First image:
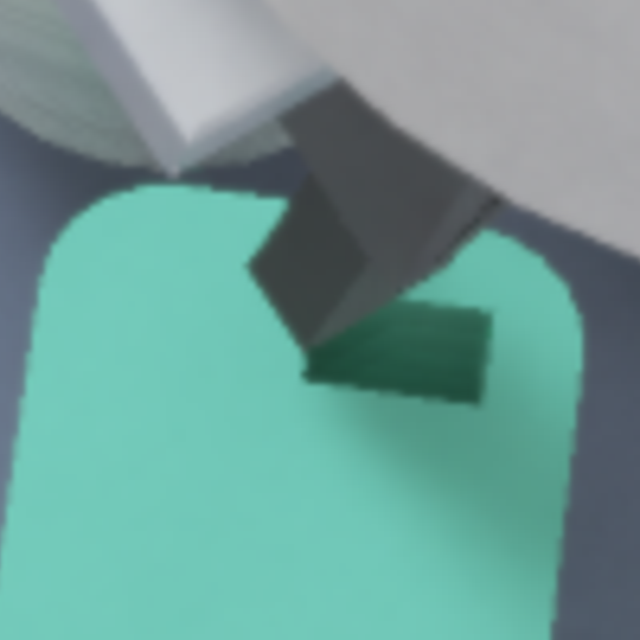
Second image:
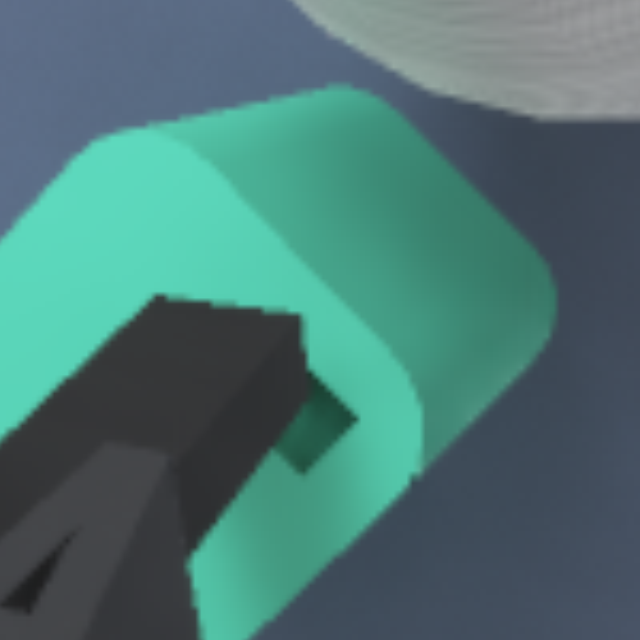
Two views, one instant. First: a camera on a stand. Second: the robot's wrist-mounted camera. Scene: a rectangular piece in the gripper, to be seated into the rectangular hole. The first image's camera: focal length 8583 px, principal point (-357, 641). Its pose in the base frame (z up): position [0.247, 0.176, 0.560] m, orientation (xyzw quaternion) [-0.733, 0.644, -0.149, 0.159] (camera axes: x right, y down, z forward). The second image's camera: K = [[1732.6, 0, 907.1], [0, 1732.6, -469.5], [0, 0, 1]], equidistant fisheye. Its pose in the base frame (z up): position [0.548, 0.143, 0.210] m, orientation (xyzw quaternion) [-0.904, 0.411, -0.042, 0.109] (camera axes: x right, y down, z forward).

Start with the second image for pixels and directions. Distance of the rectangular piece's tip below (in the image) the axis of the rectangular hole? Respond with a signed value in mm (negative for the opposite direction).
-4
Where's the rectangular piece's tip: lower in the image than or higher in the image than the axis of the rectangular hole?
Higher
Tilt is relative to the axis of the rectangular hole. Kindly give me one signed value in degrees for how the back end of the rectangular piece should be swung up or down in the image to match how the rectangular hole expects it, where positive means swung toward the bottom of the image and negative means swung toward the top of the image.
-13°
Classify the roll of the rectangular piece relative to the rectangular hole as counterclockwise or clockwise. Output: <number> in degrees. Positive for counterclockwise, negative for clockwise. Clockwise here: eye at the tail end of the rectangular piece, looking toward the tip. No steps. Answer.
42
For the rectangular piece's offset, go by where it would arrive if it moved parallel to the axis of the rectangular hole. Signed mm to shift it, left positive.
-1 mm
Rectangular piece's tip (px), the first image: (345, 268)
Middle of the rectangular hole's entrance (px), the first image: (397, 346)
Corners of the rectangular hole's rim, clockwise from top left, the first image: (313, 285), (494, 310), (483, 406), (300, 381)
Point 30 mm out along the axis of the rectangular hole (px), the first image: (446, 109)
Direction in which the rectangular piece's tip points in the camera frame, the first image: [-0.13, 0.25, 0.96]
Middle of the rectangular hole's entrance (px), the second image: (275, 392)
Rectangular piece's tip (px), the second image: (233, 344)
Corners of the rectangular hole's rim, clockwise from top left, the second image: (248, 306), (360, 419), (303, 476), (193, 364)
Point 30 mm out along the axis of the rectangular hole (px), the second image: (85, 513)
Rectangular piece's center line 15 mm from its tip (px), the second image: (145, 442)
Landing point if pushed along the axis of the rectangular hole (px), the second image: (257, 331)
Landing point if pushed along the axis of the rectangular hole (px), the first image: (339, 302)
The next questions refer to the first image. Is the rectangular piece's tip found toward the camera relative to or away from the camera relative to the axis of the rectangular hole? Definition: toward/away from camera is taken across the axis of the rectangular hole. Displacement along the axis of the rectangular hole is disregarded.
Away
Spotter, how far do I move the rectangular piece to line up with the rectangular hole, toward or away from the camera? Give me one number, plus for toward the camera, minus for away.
+2 mm
